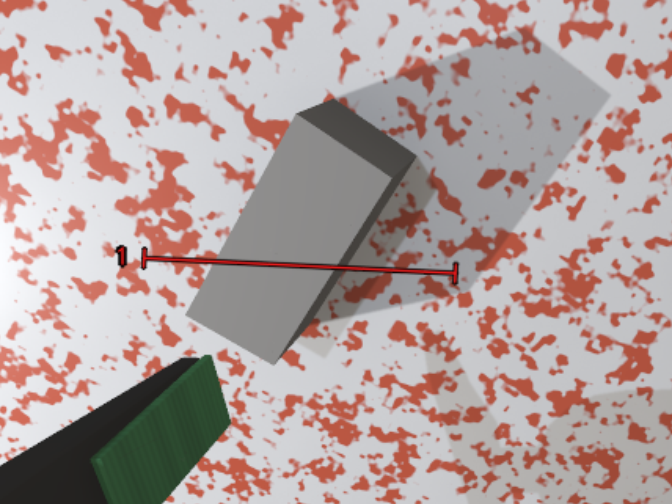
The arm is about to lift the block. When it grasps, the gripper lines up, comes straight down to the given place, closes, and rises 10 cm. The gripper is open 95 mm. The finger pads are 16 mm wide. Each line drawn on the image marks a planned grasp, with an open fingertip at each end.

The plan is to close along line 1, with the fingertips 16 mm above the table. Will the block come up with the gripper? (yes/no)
yes
